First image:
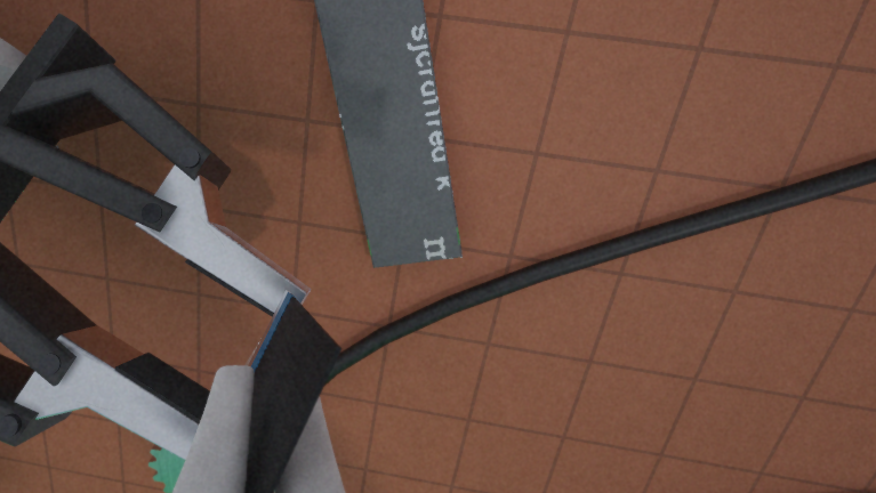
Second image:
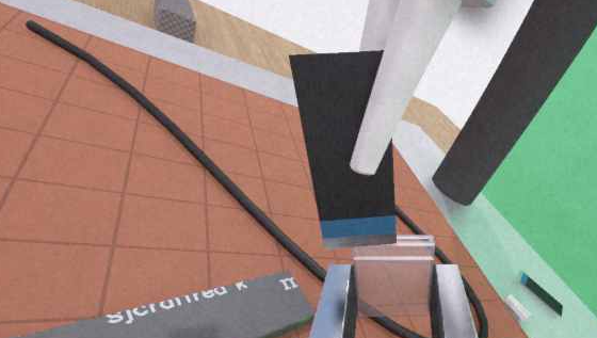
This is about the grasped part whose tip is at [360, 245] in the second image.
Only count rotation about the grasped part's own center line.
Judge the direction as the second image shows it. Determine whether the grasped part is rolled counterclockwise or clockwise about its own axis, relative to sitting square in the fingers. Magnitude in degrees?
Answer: clockwise, 24°

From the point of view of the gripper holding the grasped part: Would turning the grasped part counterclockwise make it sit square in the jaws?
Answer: yes
